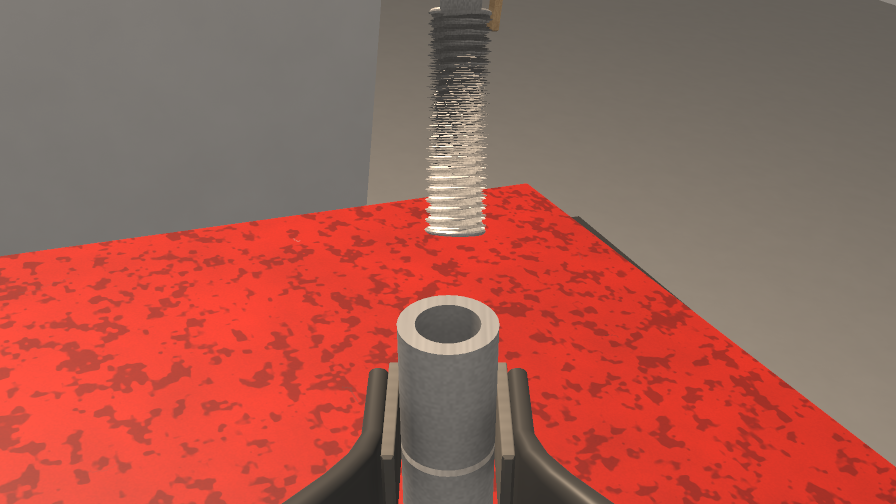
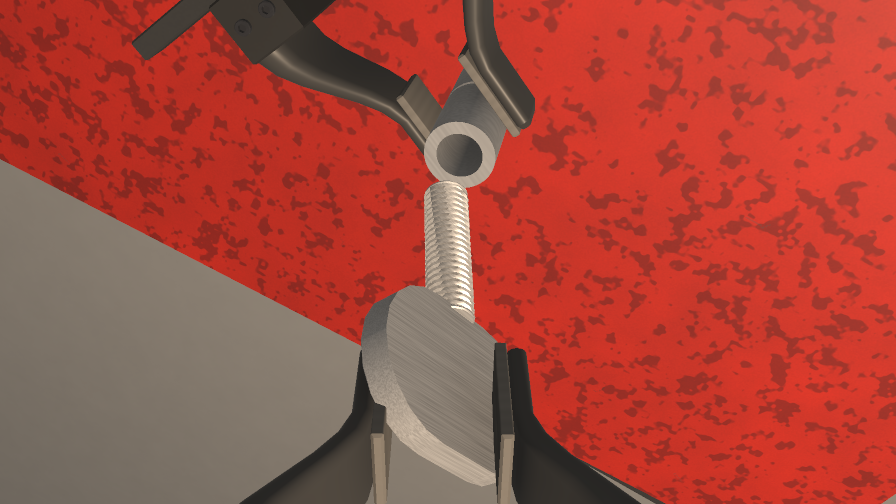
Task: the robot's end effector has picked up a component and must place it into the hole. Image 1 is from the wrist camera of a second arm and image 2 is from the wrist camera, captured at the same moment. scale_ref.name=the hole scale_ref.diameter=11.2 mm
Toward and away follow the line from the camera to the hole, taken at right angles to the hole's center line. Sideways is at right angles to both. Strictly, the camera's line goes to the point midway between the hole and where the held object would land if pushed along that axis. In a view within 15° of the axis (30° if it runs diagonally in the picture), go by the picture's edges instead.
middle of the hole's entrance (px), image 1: [448, 323]
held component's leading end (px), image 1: [455, 233]
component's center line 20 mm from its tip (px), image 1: [458, 105]
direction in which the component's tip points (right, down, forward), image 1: [-0.02, 0.99, 0.15]
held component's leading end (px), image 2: [446, 194]
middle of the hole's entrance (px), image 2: [459, 155]
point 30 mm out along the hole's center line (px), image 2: [433, 216]
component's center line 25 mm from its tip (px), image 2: [449, 283]
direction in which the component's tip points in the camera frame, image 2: [-0.03, -0.77, 0.64]
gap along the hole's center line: 16.6 mm
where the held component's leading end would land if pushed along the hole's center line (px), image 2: [459, 162]
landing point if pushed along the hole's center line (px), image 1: [454, 318]
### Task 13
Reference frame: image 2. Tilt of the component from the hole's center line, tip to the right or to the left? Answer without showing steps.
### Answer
left
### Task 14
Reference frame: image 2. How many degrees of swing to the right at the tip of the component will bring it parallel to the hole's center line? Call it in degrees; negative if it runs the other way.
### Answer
17
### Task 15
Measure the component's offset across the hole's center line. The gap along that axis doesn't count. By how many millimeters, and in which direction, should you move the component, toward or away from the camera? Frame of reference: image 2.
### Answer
1.8 mm toward the camera
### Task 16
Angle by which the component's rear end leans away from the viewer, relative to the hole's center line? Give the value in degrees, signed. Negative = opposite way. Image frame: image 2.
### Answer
14
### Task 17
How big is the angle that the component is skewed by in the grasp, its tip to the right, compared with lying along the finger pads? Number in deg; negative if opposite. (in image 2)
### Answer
-2
